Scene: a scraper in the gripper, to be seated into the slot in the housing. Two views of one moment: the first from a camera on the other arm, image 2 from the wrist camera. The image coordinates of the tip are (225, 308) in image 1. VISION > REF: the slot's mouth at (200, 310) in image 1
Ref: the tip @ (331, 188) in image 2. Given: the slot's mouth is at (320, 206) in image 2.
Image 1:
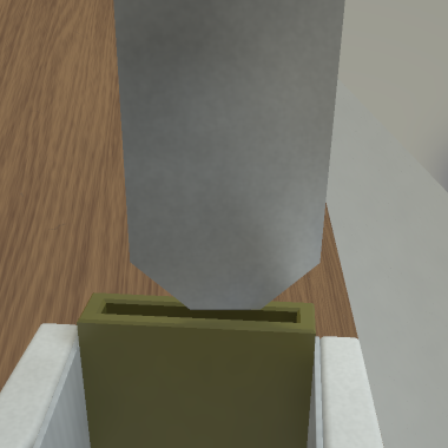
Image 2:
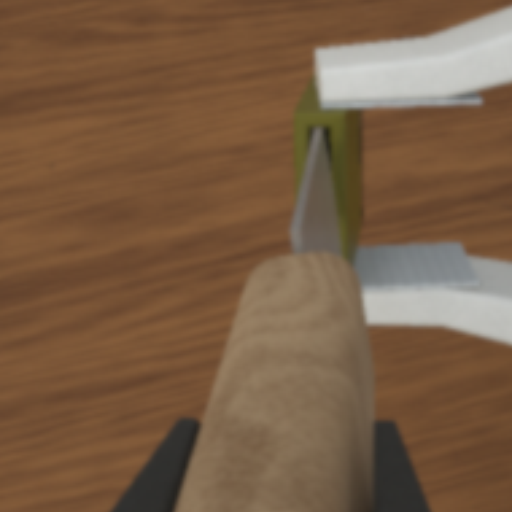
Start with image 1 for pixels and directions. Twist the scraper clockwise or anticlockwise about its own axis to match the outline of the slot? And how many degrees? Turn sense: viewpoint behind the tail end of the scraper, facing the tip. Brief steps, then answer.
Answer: Across its tip, its midline runs from (190, 308) to (260, 308)
Matched to the slot, that would run from (190, 306) to (260, 310)
So it's rolled about 7° anticlockwise
So: clockwise, 7°

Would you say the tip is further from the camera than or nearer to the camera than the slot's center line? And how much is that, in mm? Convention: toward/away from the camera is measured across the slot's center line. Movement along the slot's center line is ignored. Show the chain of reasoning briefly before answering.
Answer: Image 1: tip at (225, 308), slot at (200, 310)
Image 2: tip at (331, 188), slot at (320, 206)
Let g be the gap along the axis, d the offset away from image 1's camera, and s the offset to the right in image 1
s ≈ 3.8 mm
In image 1 it looks 0.3 mm out along the axis: 0.88 g + 0.47 d - 0.01 s = 0.3
In image 2 it looks 0.9 mm across the axis (right is positive): -0.92 d - 0.39 s = 0.9
Solving: g = 1.8 mm, d = -2.6 mm
So: nearer, 2.6 mm

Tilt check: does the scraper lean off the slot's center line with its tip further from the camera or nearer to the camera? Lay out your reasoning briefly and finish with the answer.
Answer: If it were straight, the scraper would be seen about 62° from end-on
It's seen about 59° from end-on
Its tail end leans 62 - 59 = 3° nearer to the camera, so its tip points further from the camera
So: further

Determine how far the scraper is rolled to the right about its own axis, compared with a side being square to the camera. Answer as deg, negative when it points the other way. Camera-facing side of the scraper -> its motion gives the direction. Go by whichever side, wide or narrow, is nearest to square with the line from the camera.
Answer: +3
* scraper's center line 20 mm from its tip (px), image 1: (227, 180)
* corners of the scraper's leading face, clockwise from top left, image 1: (190, 307), (260, 307), (260, 309), (190, 309)
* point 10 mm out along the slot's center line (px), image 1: (199, 250)
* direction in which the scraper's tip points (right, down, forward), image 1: [-0.07, 0.84, 0.54]
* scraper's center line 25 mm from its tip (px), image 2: (324, 235)
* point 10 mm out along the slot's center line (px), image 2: (315, 225)
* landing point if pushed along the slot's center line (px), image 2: (332, 185)
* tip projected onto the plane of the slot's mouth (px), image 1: (225, 318)

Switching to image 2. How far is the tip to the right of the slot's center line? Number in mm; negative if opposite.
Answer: +0.9

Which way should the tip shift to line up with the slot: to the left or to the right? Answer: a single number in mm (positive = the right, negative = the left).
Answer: -0.9

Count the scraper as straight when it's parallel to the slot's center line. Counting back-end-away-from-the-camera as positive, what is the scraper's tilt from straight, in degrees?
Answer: -2 degrees

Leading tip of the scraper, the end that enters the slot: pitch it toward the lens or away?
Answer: Toward the lens
